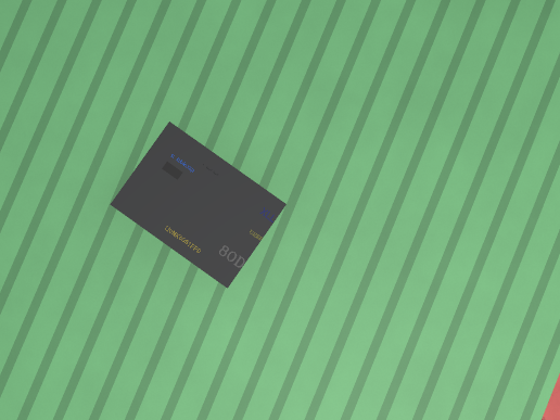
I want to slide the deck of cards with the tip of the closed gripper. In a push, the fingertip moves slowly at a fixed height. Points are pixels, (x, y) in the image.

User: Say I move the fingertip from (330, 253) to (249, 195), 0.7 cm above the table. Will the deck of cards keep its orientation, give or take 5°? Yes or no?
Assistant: No

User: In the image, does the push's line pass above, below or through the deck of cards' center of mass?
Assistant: Above it

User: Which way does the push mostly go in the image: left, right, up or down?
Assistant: left
